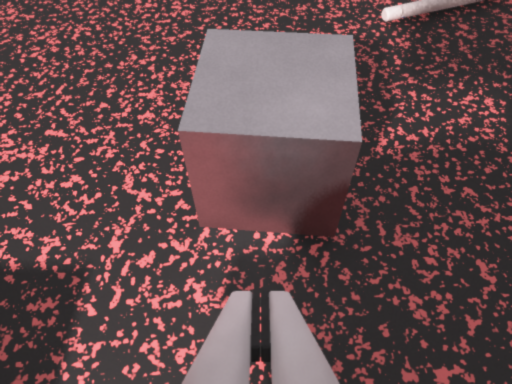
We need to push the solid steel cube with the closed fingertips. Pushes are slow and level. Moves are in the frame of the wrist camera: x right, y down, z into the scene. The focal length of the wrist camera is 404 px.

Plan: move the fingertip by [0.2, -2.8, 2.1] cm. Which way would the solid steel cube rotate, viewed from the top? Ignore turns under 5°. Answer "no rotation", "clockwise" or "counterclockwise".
no rotation

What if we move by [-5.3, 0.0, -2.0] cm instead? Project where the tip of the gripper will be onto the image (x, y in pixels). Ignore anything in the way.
[60, 316]

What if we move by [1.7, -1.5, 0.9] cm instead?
[311, 244]
